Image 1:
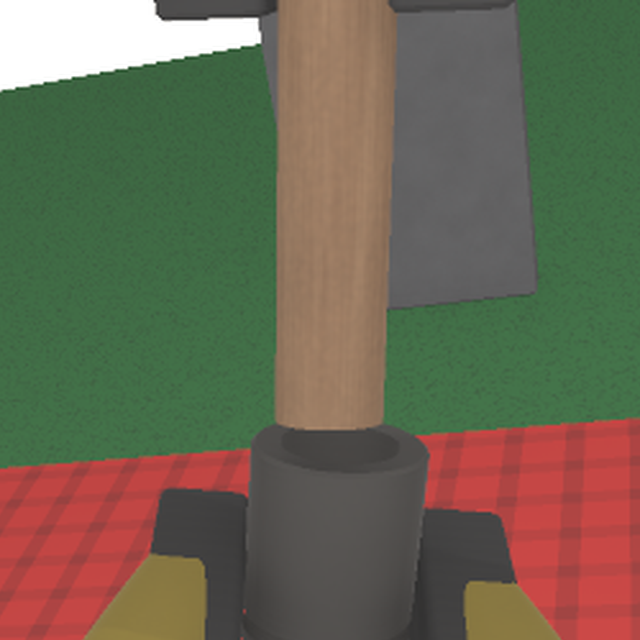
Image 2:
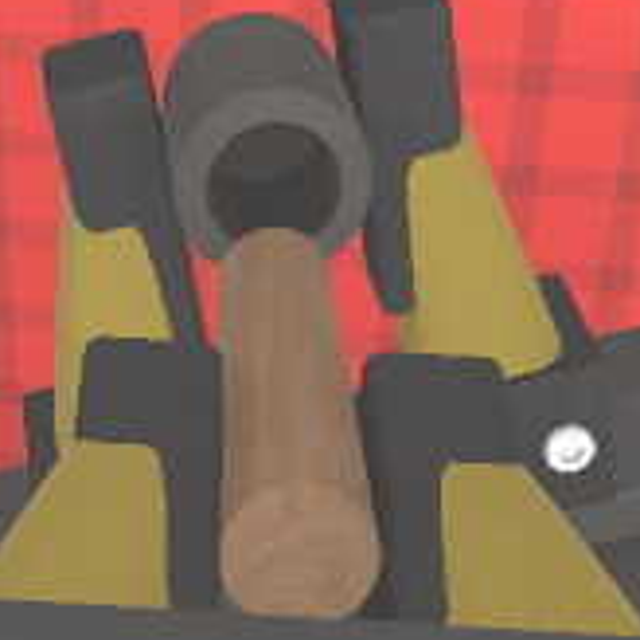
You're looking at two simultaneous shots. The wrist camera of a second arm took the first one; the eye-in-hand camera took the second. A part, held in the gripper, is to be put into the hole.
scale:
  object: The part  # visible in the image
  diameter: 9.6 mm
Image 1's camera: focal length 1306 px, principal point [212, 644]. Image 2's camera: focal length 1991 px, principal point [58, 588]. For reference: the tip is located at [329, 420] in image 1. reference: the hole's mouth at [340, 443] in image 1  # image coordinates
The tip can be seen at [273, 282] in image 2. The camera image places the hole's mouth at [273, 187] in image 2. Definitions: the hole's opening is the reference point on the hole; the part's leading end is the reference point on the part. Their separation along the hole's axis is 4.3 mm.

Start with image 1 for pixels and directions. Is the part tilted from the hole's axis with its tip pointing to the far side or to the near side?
near side
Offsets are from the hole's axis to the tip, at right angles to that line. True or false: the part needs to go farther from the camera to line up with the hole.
True
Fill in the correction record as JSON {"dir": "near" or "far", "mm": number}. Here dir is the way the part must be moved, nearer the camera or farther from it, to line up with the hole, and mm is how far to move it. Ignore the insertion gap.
{"dir": "far", "mm": 6.7}
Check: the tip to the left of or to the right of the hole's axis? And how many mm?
1.2 mm left
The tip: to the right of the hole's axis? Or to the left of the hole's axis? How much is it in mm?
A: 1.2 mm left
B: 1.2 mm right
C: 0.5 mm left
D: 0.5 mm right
A
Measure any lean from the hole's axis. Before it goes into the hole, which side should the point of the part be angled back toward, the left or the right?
It should be angled back toward the left.
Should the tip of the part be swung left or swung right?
It should be swung left.
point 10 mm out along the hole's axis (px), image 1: [348, 339]
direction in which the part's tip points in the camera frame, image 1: [0.01, 0.94, 0.34]
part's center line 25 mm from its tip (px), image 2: [283, 381]
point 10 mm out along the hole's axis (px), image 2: [286, 233]
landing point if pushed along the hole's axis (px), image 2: [268, 262]
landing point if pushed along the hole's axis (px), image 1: [325, 466]
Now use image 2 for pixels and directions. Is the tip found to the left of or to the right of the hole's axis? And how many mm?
2.0 mm left
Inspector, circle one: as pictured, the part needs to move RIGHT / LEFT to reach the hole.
Right
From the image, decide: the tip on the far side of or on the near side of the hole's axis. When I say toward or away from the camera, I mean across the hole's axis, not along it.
far side
